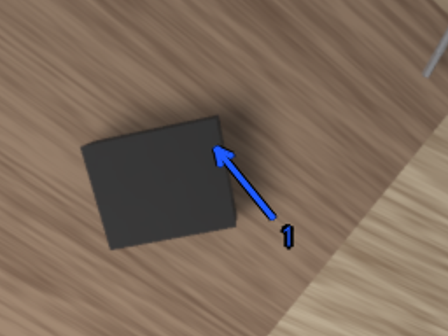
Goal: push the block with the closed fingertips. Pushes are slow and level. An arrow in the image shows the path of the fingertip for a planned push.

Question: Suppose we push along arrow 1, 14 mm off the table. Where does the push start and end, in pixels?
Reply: From (272, 217) to (216, 149)

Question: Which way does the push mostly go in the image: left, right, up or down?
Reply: up

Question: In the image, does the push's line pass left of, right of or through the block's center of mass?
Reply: Right of it

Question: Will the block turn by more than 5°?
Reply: Yes
